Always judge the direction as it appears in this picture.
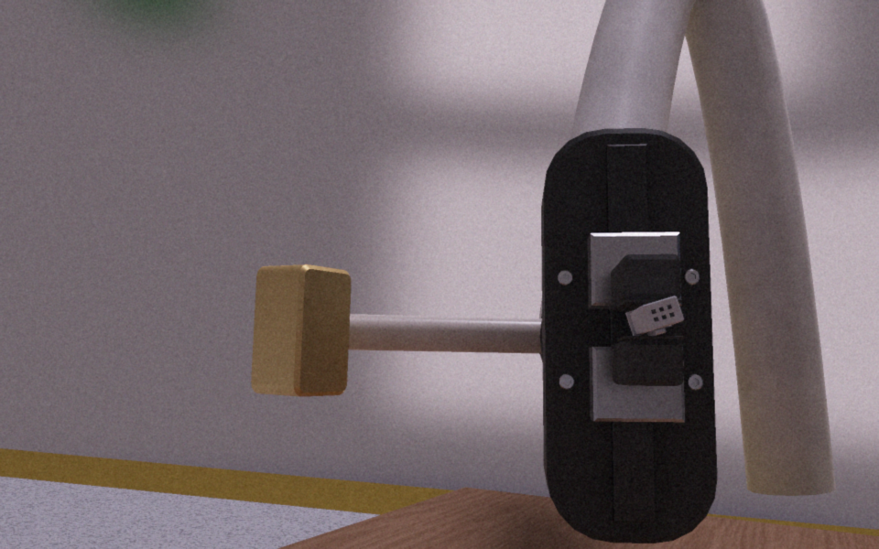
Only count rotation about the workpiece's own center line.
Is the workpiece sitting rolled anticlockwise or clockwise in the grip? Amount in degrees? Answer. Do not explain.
Anticlockwise, 17°
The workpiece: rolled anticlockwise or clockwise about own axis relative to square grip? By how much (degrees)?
Anticlockwise, 17°
